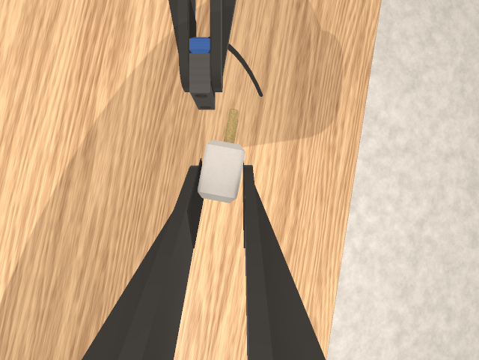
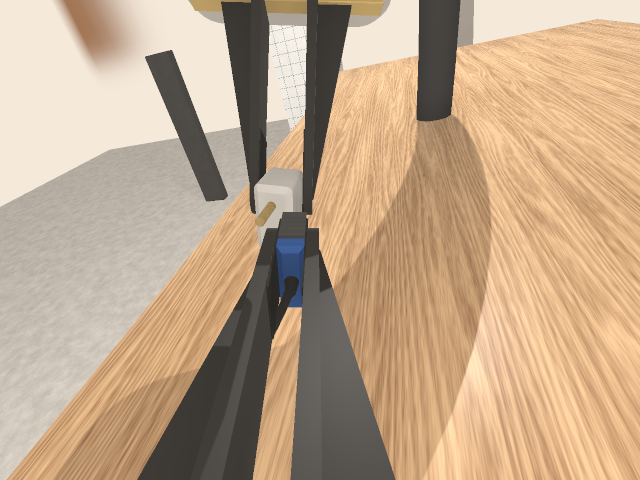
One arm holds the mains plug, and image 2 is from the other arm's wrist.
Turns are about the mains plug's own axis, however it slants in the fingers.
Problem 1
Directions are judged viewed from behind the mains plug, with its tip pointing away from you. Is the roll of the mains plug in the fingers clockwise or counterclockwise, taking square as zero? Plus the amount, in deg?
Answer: 0°
